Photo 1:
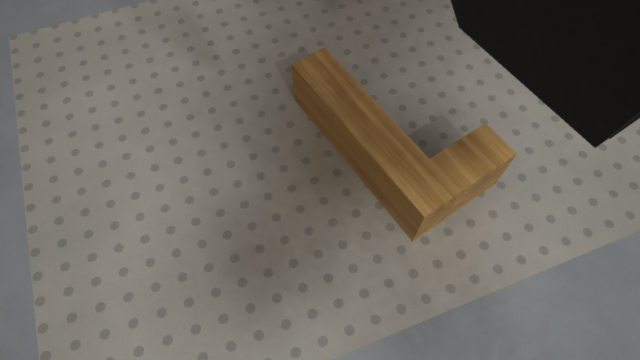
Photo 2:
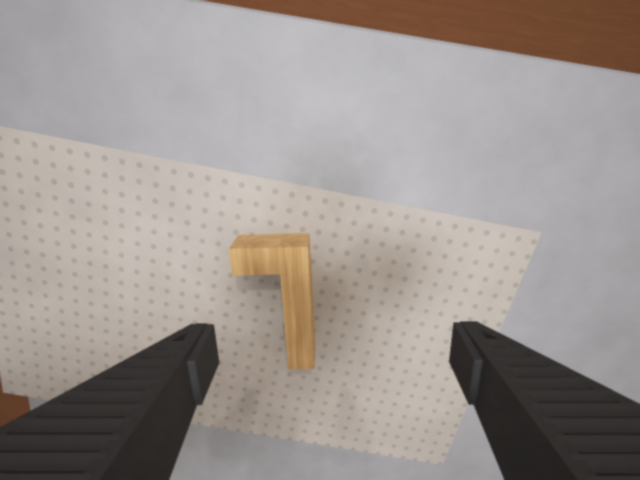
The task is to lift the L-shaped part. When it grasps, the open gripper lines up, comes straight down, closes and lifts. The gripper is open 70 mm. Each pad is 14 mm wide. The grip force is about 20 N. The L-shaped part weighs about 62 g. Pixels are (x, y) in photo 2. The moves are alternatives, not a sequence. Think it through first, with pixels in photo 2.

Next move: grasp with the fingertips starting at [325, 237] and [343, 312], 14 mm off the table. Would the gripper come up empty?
Way in: clear.
Between the pads: nothing. They close 6 mm to the side of it.
Answer: Yes

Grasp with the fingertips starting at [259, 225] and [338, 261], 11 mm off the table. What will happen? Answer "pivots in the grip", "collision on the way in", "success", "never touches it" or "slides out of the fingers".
Way in: clear.
The fingers overlap it by 20 mm from their tips.
They meet a corner or a slope.
That's too steep for friction to hold.
Answer: slides out of the fingers
